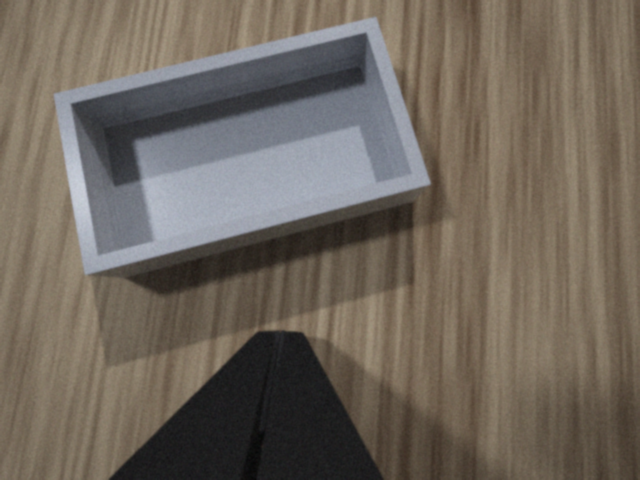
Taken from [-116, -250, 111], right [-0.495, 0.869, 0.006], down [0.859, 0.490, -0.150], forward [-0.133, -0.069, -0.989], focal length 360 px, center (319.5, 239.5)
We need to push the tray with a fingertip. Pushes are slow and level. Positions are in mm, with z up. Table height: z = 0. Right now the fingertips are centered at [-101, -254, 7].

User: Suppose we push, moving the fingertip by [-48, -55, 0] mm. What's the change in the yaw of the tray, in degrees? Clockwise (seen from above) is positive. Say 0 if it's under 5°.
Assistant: 34
